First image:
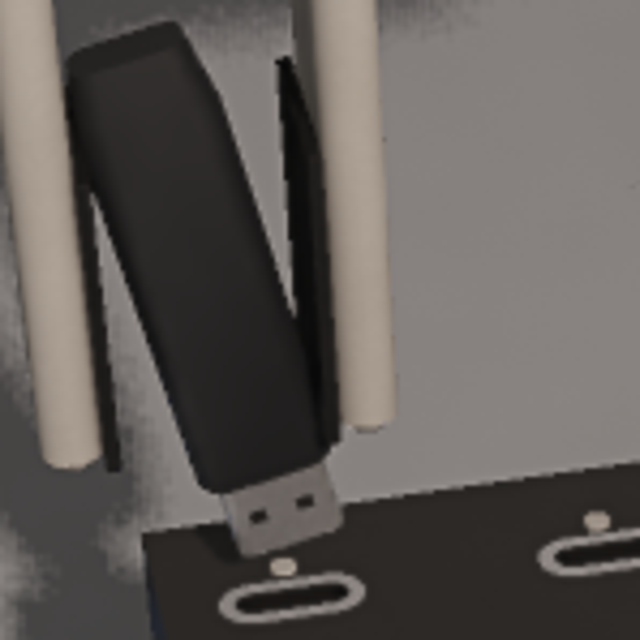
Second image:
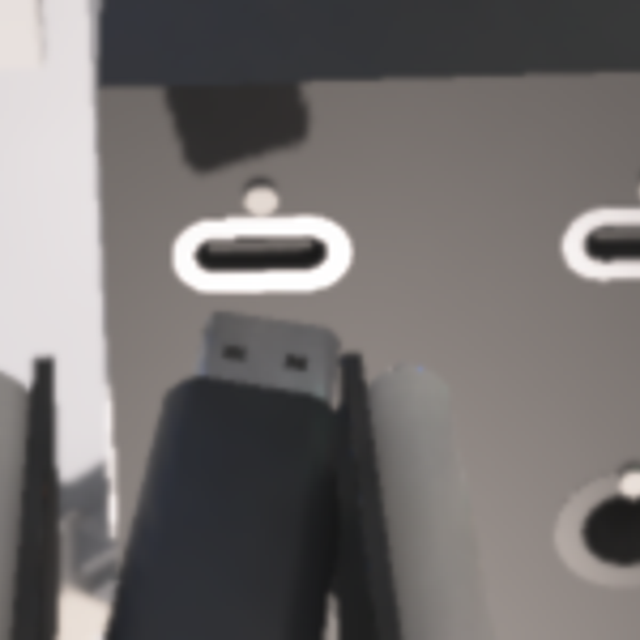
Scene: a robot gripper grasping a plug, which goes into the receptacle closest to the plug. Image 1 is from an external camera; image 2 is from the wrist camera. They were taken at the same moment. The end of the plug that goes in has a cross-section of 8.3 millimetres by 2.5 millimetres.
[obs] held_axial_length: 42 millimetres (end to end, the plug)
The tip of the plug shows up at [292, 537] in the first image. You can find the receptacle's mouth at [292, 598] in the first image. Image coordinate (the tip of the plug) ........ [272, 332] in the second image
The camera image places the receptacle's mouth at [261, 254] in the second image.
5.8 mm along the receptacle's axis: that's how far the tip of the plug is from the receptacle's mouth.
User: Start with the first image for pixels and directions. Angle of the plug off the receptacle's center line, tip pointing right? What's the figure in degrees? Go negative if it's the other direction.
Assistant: 12
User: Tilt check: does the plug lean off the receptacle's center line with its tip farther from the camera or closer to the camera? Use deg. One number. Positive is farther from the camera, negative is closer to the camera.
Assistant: 1
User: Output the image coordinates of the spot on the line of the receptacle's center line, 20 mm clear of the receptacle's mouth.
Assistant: [273, 368]
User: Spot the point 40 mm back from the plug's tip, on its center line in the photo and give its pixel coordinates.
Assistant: [131, 70]
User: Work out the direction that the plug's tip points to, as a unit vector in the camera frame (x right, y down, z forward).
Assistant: [0.28, 0.82, 0.51]
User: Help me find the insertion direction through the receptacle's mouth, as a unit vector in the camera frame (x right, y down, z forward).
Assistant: [0.07, 0.86, 0.51]
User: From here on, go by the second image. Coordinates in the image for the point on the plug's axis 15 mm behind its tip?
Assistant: [232, 549]
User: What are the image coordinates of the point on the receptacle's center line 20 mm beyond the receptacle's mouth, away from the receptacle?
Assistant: [286, 533]
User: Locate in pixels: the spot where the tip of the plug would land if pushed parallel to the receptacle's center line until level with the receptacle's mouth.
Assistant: [266, 261]
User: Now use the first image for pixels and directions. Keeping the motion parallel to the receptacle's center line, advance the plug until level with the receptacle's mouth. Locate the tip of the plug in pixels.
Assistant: [297, 602]
